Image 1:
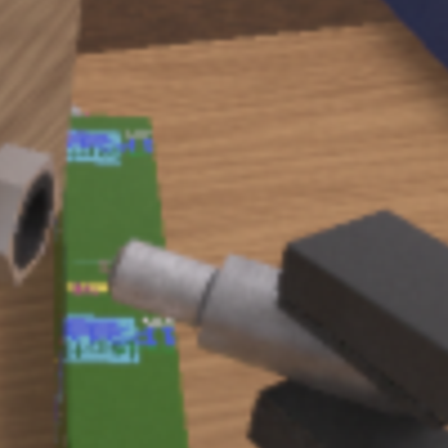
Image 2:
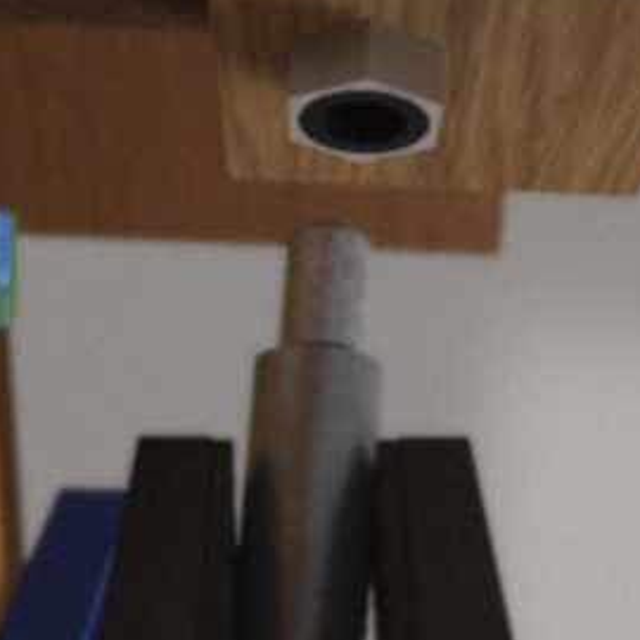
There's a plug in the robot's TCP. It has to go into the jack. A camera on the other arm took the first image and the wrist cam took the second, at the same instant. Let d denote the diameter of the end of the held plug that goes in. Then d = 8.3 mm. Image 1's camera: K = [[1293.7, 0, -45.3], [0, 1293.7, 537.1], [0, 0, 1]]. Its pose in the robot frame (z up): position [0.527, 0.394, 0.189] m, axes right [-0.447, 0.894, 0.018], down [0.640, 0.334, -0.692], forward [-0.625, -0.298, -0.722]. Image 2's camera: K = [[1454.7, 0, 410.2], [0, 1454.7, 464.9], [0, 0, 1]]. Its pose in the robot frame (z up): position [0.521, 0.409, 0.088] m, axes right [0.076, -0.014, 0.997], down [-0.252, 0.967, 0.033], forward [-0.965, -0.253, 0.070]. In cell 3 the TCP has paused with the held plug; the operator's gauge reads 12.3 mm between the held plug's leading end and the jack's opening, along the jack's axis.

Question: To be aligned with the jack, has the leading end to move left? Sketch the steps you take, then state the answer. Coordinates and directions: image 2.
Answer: Leading end at (330, 232), jack at (364, 123)
Gap along the axis ≈ 12.3 mm
Pushed straight in, it lands at (333, 119)
Its miss has a component of 30.6 px left
Scale that way ≈ 9.88 px/mm
Offset = 30.6 / 9.88 = 3.1 mm
Answer: No
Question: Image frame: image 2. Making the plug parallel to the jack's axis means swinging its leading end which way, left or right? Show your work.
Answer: Leading end at (330, 232)
30 mm back along its center line: (307, 528)
If it were straight, that would be at (321, 529)
The difference has a component of 13.9 px left
At about 10.7 px/mm, that's 13.9 / 10.7 = 1.3 mm
Its tail end leans asin(1.3 / 30) = 2° that way, so its leading end points right
Answer: Left
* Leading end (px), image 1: (115, 267)
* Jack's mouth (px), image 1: (33, 221)
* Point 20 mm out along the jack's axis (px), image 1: (174, 262)
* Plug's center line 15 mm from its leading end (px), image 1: (222, 303)
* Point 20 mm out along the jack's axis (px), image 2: (359, 308)
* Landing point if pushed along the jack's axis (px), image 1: (31, 243)
